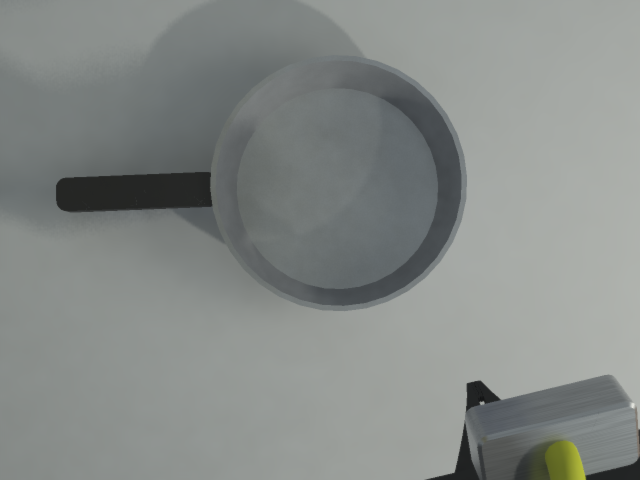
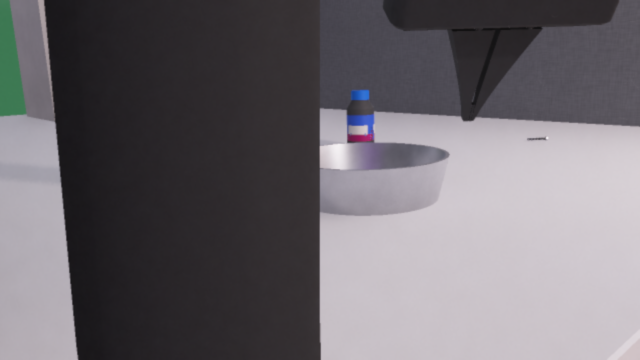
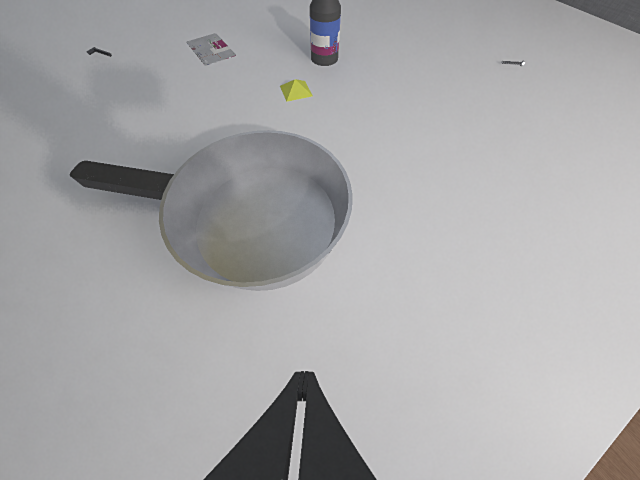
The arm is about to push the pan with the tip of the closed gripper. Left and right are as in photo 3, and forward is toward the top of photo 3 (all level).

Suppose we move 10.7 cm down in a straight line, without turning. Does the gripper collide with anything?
Yes
